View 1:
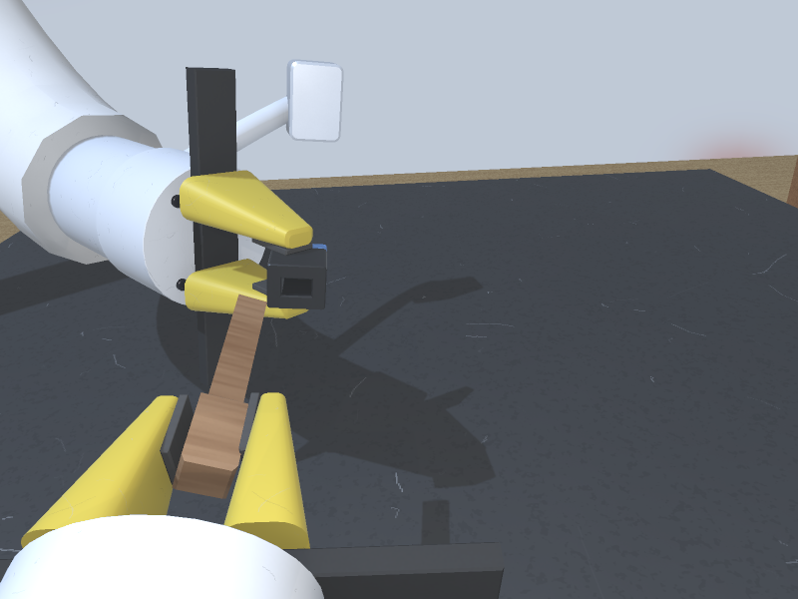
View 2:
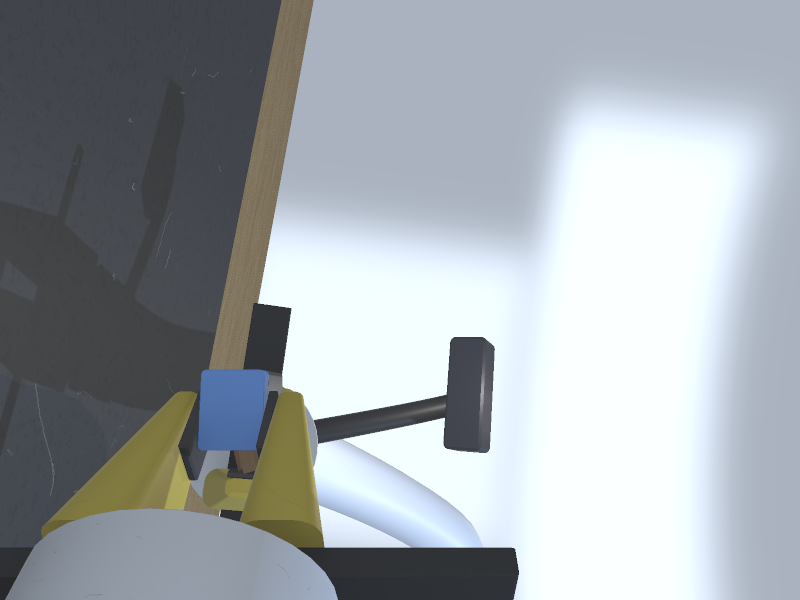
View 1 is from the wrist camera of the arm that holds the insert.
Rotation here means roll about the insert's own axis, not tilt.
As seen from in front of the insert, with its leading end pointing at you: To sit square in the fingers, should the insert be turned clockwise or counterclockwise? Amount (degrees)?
22° clockwise

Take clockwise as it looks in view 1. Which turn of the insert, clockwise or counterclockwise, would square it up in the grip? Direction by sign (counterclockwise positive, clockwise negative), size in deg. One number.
+22

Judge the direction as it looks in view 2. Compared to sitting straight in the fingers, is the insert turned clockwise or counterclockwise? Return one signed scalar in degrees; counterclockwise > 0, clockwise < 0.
+22
